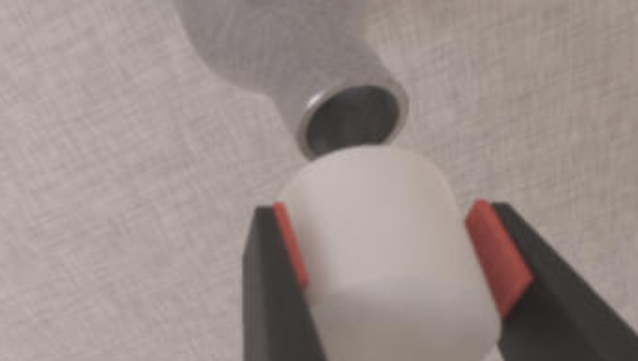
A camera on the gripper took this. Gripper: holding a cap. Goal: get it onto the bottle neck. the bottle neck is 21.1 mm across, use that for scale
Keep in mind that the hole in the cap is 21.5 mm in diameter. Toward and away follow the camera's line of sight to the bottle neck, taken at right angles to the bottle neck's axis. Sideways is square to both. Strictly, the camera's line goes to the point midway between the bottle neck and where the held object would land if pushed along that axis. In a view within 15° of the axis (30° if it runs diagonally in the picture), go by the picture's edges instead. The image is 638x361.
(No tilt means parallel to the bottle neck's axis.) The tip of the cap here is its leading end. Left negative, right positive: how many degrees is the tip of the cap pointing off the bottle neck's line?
10°
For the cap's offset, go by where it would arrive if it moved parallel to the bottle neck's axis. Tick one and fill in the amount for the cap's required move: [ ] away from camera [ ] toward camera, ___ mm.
Away from camera, 10 mm
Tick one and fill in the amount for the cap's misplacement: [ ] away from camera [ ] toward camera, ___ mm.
Toward camera, 10 mm
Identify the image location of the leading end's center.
(360, 207)
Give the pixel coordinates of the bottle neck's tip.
(352, 124)
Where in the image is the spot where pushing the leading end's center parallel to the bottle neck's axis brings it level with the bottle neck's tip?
(302, 106)
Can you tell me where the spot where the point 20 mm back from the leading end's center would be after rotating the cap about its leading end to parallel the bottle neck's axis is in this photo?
(417, 308)
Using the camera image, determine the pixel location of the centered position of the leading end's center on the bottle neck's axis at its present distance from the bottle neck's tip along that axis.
(416, 225)
